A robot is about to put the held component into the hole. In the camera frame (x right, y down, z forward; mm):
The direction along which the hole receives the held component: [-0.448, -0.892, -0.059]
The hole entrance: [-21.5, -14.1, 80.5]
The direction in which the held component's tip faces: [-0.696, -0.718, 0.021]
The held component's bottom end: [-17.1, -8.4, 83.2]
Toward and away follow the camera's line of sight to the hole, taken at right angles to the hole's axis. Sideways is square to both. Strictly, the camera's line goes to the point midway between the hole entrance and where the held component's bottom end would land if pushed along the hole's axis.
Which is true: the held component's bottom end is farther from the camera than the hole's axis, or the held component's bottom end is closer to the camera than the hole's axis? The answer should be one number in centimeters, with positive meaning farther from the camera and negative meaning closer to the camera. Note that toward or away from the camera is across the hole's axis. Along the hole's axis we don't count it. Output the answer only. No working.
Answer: 0.21

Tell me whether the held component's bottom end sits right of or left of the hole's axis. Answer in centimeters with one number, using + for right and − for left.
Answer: 0.17

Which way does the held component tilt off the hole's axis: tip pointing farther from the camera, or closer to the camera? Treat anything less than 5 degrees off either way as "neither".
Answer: Farther

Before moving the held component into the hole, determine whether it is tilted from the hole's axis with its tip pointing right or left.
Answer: Left
